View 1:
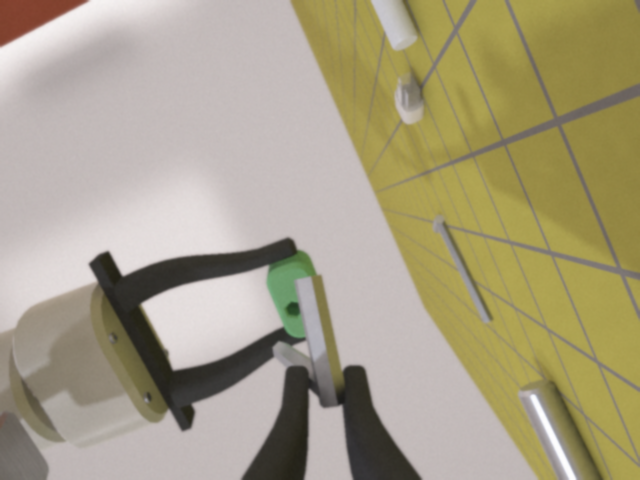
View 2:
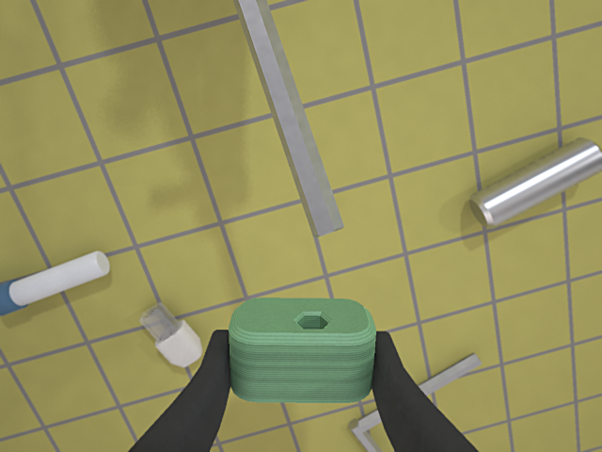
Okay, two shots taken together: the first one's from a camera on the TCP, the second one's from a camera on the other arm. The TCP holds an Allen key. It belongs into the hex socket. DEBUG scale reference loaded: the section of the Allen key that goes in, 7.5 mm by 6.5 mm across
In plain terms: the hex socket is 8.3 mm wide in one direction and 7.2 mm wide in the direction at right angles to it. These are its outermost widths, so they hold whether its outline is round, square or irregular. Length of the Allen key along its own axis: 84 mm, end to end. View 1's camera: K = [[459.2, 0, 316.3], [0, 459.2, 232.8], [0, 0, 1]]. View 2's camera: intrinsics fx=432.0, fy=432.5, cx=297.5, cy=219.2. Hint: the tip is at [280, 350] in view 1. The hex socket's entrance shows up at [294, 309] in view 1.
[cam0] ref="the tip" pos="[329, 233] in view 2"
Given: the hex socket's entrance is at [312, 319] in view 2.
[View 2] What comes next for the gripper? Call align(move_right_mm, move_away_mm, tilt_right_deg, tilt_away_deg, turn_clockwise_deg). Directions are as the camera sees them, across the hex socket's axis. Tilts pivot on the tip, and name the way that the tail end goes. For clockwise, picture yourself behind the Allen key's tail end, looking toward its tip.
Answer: align(-3.2, 6.6, 21, -19, -11)
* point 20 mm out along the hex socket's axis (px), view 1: [294, 331]
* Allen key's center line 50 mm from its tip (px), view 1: [305, 368]
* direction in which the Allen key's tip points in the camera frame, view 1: [-0.23, 0.13, 0.96]
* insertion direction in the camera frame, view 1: [-0.04, -0.31, 0.95]
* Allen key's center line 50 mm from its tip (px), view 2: [259, 27]
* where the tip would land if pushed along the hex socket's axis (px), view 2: [325, 334]
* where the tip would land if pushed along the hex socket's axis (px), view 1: [282, 319]
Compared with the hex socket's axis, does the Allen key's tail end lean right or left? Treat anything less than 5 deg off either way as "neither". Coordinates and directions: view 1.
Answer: right
